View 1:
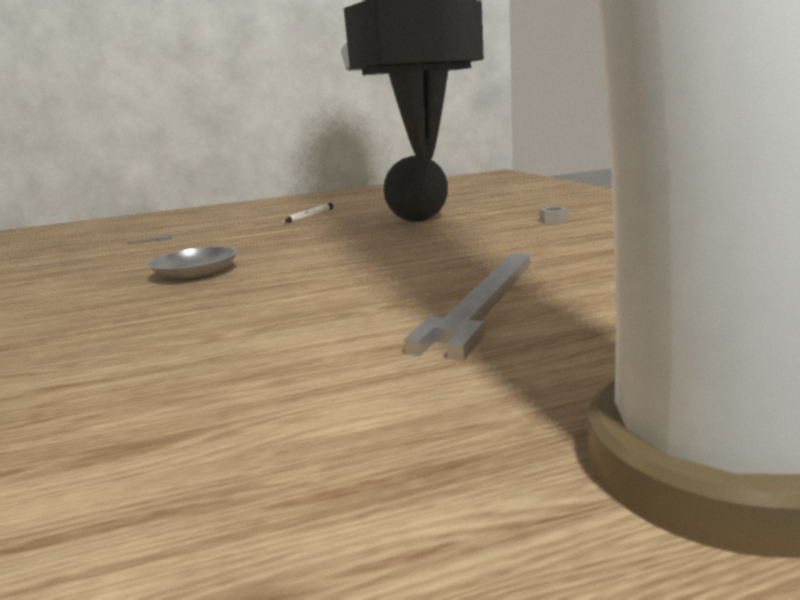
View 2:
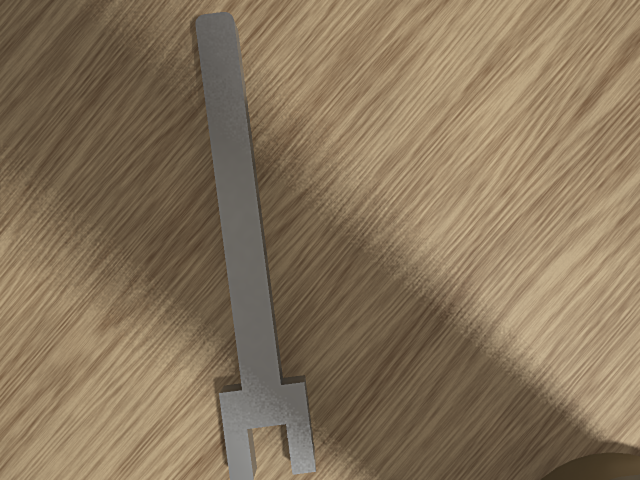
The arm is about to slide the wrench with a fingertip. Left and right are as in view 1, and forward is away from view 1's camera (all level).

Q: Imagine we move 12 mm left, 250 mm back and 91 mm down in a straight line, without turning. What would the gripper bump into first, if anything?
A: The table
